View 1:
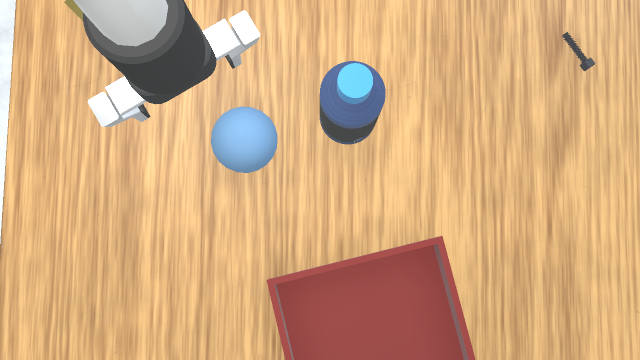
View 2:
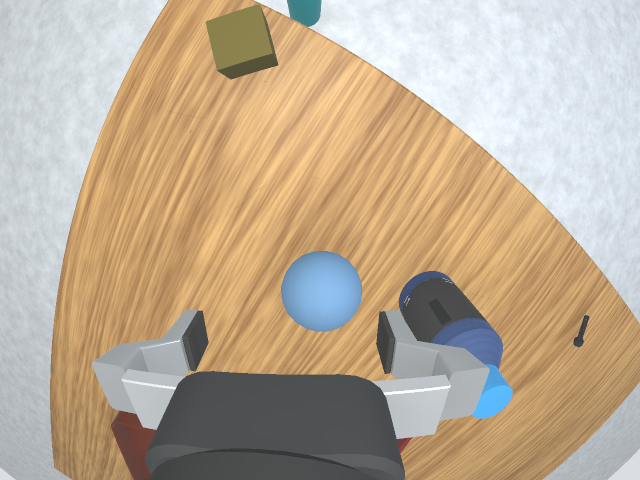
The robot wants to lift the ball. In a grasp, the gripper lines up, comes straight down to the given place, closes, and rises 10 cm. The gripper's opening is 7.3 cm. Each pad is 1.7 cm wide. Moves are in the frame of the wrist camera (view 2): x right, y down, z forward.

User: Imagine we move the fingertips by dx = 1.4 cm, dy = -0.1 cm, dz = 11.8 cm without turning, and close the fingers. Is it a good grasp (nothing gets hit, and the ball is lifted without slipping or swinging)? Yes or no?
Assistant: Yes

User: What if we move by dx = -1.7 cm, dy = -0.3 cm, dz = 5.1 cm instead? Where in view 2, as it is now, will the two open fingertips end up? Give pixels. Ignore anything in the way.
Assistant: [208, 298] and [333, 300]

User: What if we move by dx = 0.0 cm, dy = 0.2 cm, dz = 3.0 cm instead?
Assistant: [225, 315] and [367, 316]
